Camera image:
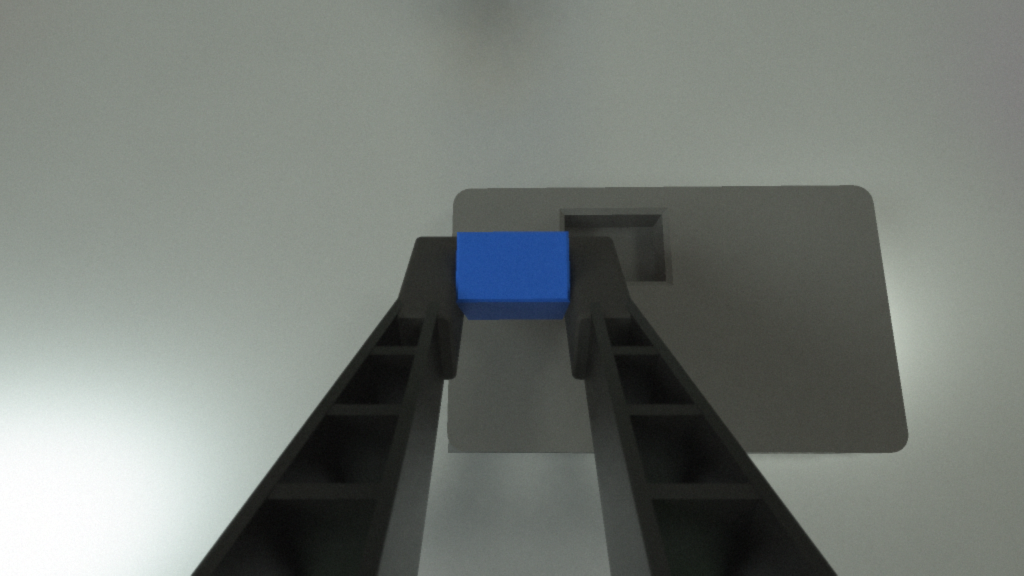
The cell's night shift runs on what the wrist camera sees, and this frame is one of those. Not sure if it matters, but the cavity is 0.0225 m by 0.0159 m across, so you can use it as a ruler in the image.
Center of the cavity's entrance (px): [615, 246]
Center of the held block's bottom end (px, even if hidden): [515, 290]
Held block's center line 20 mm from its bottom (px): [512, 266]
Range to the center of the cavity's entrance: 12.4 cm
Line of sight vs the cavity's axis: 19 degrees
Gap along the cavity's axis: 1.2 cm
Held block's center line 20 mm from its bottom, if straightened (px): [512, 266]
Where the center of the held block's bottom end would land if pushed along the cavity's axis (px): [516, 301]
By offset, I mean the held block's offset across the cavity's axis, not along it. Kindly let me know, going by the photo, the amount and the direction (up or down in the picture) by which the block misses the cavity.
Down, 12 mm
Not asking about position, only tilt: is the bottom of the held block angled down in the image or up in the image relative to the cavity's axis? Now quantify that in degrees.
0 degrees
